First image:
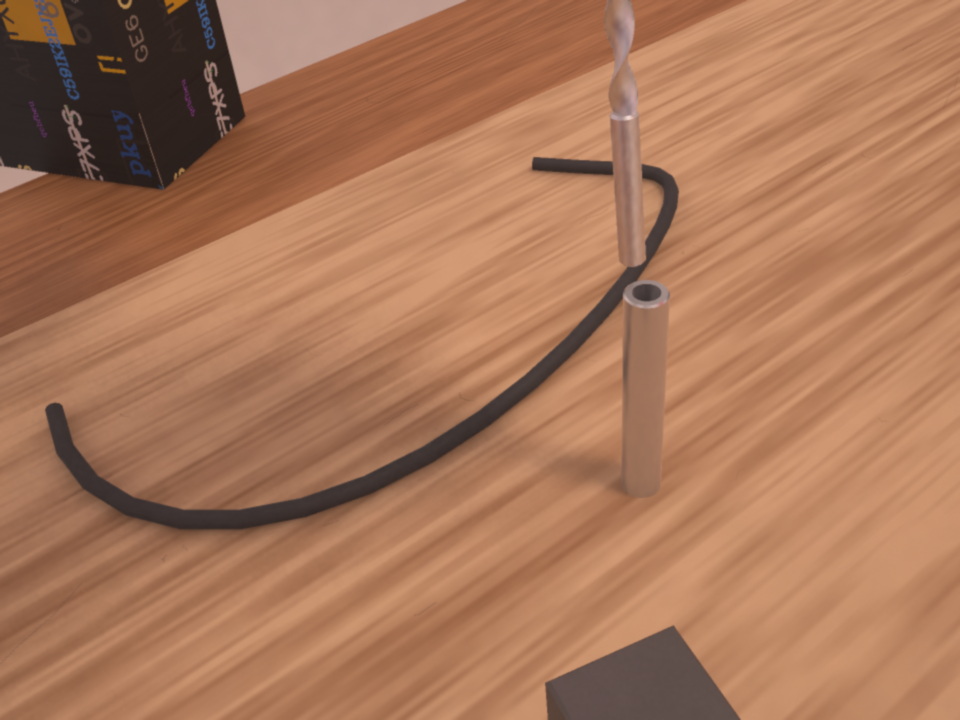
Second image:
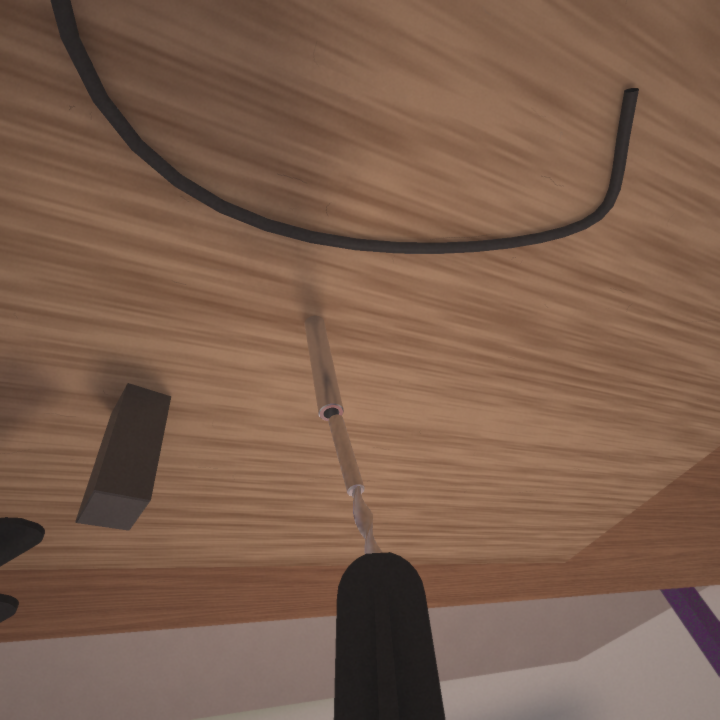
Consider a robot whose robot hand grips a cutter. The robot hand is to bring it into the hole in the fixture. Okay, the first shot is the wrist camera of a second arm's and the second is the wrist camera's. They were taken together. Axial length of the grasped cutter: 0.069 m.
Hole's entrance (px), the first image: x=646, y=292
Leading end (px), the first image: x=632, y=261
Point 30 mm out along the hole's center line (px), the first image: x=650, y=159
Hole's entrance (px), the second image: x=331, y=413
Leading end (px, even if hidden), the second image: x=335, y=419
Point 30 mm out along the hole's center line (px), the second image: x=344, y=483
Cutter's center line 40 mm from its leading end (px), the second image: x=363, y=517
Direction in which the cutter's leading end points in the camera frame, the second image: [-0.24, -0.57, 0.79]
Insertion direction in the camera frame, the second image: [-0.19, -0.64, 0.74]
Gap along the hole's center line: 6 mm
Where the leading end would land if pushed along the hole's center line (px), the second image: x=333, y=406
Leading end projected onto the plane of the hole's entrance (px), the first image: x=632, y=286
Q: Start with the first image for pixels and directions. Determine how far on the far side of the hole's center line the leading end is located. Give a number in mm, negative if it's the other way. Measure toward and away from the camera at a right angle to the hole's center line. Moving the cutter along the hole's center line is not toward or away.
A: 2
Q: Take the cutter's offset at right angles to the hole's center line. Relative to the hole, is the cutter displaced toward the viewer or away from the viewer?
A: Away from the viewer
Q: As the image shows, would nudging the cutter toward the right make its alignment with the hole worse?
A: No
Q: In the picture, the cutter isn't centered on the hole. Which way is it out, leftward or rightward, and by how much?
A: Leftward, 3 mm
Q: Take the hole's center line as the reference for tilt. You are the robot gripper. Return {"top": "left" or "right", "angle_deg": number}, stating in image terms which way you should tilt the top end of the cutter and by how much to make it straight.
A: {"top": "right", "angle_deg": 4}
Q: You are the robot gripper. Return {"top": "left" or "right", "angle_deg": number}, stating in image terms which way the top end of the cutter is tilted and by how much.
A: {"top": "left", "angle_deg": 4}
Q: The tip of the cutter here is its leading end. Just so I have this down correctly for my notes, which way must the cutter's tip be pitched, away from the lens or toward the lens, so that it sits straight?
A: Away
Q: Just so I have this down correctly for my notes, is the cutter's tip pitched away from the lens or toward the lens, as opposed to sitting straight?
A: Toward
